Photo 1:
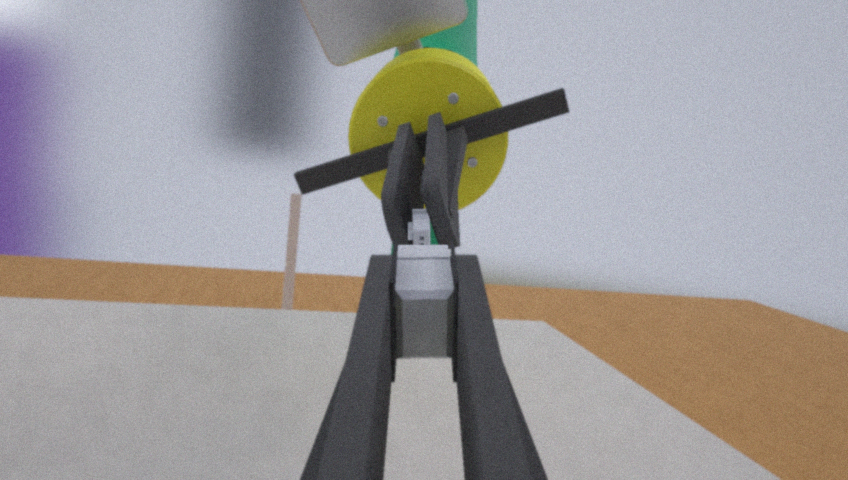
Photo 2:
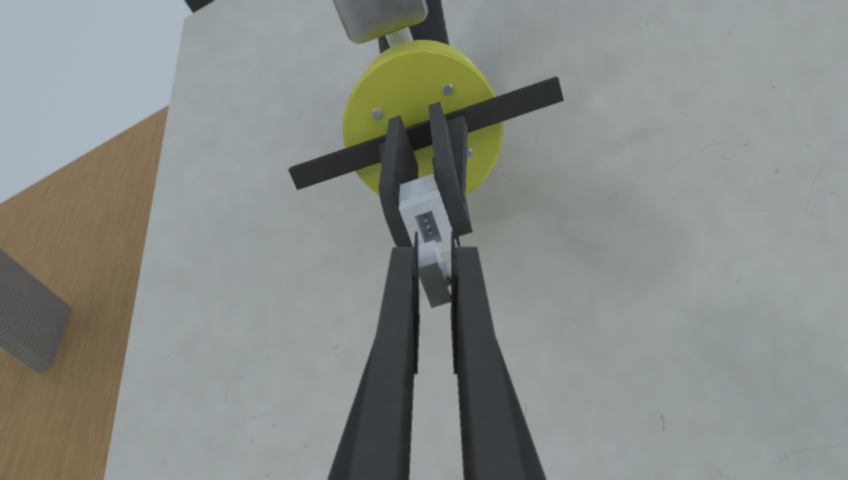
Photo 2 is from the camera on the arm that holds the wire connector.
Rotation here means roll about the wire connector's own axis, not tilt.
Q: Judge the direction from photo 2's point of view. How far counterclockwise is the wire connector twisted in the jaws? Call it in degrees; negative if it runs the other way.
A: 18
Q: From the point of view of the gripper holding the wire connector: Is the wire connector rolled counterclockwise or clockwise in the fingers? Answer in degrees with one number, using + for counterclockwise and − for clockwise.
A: 18
